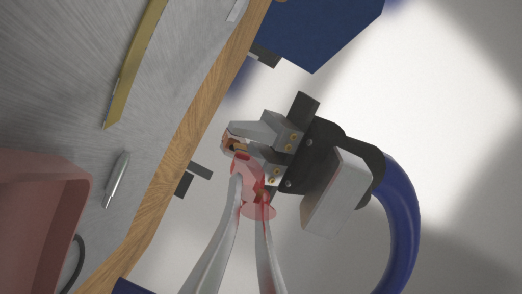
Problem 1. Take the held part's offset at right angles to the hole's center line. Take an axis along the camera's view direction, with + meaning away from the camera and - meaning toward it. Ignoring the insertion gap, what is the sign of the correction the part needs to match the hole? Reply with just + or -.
+
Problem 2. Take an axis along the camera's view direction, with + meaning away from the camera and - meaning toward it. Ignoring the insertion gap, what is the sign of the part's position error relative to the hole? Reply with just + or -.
-
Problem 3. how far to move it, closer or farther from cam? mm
farther, 3.9 mm
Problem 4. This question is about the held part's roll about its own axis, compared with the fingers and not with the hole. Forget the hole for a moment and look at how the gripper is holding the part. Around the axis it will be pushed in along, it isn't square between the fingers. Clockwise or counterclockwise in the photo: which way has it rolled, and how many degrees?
counterclockwise, 24 degrees
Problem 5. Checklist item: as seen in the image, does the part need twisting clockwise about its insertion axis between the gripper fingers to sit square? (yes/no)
Yes
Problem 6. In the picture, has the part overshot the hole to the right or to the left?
It has overshot to the right.
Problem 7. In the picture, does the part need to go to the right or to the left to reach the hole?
It needs to go to the left.
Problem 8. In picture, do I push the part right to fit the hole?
No
